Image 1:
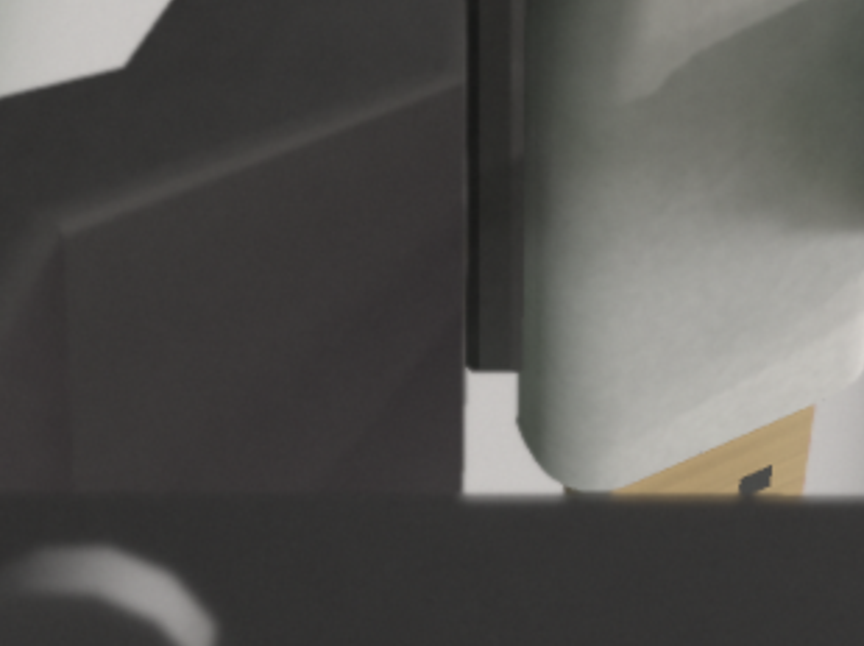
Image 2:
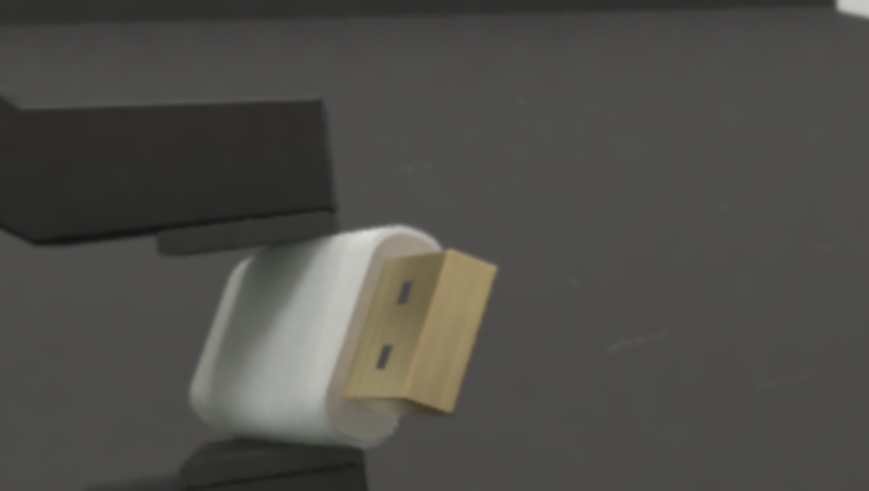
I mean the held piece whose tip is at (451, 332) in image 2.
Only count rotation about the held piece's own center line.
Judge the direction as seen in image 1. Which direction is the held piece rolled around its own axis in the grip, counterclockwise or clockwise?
counterclockwise
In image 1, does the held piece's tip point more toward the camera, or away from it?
away
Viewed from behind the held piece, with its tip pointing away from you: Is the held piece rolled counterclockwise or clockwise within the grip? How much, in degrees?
counterclockwise, 26 degrees
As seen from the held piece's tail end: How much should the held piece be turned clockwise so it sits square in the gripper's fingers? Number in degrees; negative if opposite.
26
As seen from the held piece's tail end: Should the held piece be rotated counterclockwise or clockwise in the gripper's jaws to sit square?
clockwise
